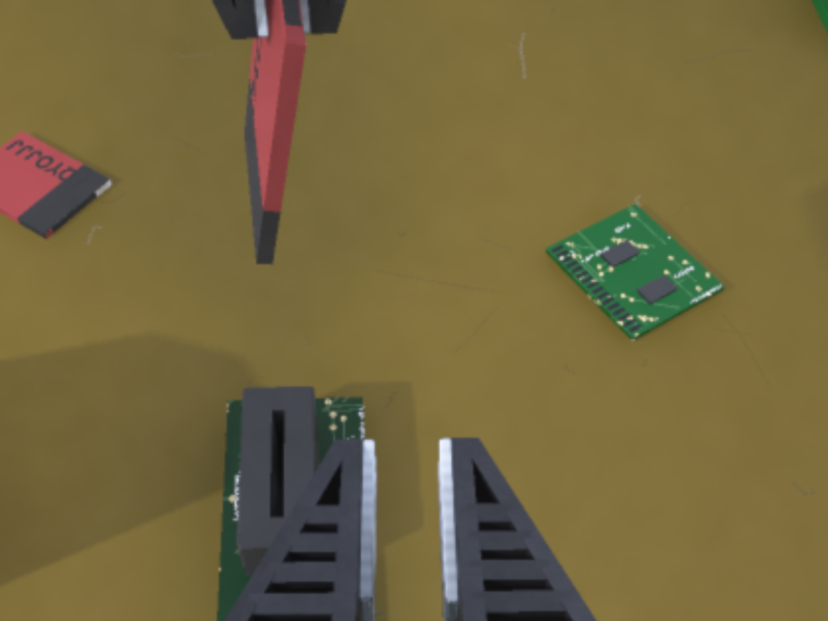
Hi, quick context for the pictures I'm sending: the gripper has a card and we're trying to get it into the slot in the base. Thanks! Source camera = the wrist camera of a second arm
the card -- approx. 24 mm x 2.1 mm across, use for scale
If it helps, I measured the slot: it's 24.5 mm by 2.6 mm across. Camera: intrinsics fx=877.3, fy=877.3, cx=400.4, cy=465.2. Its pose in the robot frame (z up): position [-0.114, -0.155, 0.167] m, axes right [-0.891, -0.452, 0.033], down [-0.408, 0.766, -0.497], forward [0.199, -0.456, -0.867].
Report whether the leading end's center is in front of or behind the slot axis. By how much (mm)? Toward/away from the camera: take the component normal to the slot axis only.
behind, 2.6 mm

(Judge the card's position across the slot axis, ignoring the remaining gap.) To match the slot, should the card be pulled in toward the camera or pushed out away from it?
Pulled in

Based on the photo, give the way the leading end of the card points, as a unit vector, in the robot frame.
[0.17, 0.09, -0.98]

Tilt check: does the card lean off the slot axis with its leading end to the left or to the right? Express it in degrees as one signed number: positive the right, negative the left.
-11.1

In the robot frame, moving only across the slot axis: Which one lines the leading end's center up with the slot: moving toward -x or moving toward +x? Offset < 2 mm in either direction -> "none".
none

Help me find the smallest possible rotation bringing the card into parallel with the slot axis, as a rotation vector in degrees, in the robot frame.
[-5, 10, 0]

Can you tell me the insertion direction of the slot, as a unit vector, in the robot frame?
[0.00, 0.00, -1.00]

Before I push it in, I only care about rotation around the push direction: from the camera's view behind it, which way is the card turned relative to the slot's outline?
Counterclockwise

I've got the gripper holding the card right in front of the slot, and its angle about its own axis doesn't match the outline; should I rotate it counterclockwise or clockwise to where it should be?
Rotate it 5.5° clockwise.
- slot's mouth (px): (277, 462)
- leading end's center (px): (257, 197)
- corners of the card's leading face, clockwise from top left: (244, 134), (259, 136), (272, 265), (256, 265)
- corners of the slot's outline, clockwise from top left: (271, 410), (284, 410), (283, 517), (269, 517)
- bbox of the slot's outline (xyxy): [269, 410, 284, 517]
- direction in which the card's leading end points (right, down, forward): [-0.23, 0.49, 0.84]
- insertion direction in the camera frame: [-0.03, 0.50, 0.87]
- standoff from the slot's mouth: 65.7 mm
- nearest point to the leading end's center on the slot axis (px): (233, 214)
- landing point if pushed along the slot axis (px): (293, 448)
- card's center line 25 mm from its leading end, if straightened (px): (233, 24)
